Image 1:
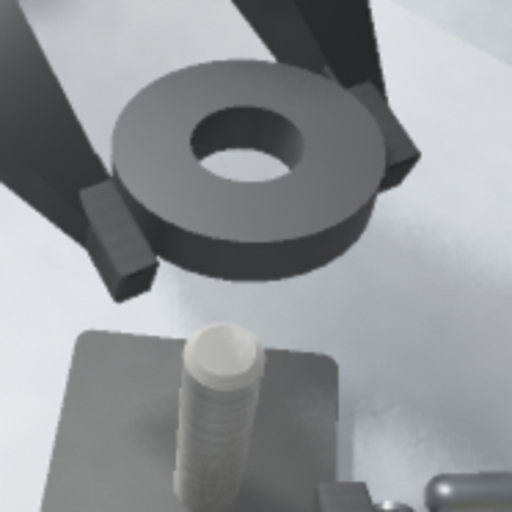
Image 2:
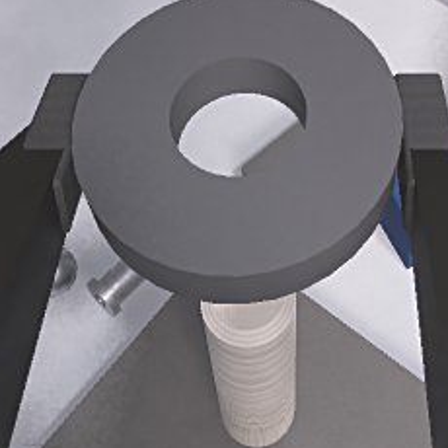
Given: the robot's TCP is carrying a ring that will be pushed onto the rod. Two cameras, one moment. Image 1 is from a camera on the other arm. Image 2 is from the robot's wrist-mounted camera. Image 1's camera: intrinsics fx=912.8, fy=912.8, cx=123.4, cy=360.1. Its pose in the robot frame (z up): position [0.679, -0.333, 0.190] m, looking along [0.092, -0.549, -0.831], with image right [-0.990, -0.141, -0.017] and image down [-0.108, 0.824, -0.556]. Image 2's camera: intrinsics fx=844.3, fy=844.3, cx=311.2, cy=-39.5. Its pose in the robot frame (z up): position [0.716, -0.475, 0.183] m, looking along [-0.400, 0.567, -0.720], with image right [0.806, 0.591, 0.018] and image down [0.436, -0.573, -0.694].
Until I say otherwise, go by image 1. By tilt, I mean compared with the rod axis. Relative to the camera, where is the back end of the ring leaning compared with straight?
Away from the camera
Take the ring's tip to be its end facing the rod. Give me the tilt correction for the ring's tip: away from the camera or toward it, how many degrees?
Away from the camera, 2°
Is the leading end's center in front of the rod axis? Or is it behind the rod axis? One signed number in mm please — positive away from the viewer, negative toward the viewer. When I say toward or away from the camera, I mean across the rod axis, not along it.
-0.6
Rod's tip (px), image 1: [225, 350]
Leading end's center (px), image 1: [242, 185]
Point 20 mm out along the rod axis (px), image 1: [233, 285]
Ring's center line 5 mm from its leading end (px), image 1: [245, 160]
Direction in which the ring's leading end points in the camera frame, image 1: [0.02, 0.59, 0.81]
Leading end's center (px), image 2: [242, 148]
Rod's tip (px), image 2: [248, 293]
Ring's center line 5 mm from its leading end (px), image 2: [240, 127]
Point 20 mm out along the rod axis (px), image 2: [243, 237]
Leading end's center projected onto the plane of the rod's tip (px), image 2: [253, 293]
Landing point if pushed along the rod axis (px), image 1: [221, 352]
